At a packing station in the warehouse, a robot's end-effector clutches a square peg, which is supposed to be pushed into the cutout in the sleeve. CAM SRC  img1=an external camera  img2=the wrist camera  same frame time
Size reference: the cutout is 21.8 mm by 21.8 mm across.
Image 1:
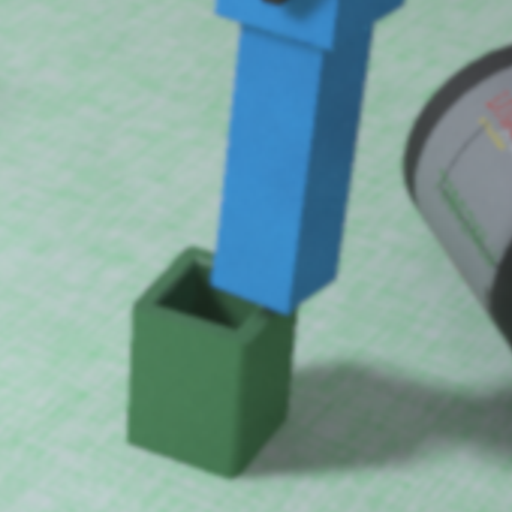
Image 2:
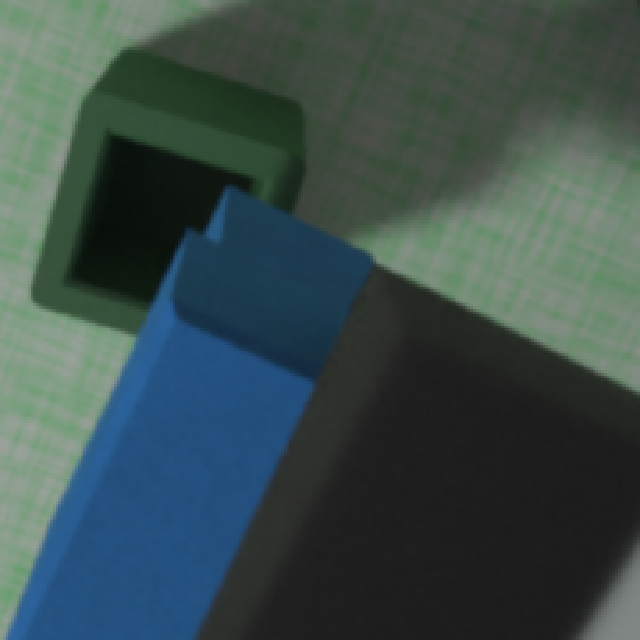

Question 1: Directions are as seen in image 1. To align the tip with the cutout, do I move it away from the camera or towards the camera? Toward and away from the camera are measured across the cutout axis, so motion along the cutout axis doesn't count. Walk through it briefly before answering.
Image 1: tip at (274, 282), cutout at (217, 293)
Image 2: tip at (266, 291), cutout at (166, 232)
Let g be the gap along the axis, d the offset away from image 1's camera, and s the offset to the right in image 1
s ≈ 13.4 mm
In image 1 it looks 3.3 mm out along the axis: 0.82 g + 0.57 d - 0.01 s = 3.3
In image 2 it looks 3.5 mm out along the axis: 0.27 g - 0.88 d - 0.39 s = 3.5
Solving: g = 9.1 mm, d = -7.1 mm
=> Away

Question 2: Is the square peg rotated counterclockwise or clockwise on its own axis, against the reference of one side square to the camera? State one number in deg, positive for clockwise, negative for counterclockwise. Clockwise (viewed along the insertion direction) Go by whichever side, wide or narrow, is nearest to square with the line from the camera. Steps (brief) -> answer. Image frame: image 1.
Across its tip, its midline runs from (236, 267) to (312, 296)
Square to the camera, that would run from (229, 277) to (319, 286)
So it's rolled about 30° clockwise
=> 30

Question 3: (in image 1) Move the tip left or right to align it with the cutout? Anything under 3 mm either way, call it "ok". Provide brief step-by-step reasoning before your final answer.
Tip at (274, 282), cutout at (217, 293)
Gap along the axis ≈ 9.1 mm
Pushed straight in, it lands at (271, 313)
Its miss has a component of 55.8 px right
Scale that way ≈ 4.18 px/mm
Offset = 55.8 / 4.18 = 13.3 mm
=> Left

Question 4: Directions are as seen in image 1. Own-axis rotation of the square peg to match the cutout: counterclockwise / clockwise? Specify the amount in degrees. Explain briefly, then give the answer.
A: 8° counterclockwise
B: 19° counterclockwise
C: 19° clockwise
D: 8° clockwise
Across its tip, its midline runs from (236, 267) to (312, 296)
Matched to the cutout, that would run from (233, 270) to (315, 294)
So it's rolled about 8° clockwise
=> A

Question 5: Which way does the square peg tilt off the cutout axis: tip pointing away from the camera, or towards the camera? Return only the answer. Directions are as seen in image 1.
Towards

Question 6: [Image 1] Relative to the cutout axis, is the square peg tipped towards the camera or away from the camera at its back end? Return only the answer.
Away

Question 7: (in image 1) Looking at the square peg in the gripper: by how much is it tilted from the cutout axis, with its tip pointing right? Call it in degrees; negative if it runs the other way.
-2
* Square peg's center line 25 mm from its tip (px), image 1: (286, 188)
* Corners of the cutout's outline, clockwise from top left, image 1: (197, 259), (277, 283), (237, 328), (156, 303)
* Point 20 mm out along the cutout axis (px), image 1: (222, 224)
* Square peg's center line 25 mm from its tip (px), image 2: (267, 334)
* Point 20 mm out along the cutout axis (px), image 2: (153, 272)
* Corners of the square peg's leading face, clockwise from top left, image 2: (228, 185), (372, 254), (302, 393), (160, 327)
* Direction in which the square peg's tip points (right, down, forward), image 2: [-0.02, -0.25, 0.97]
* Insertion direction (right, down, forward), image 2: [0.00, -0.33, 0.94]
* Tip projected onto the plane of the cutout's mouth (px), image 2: (267, 272)
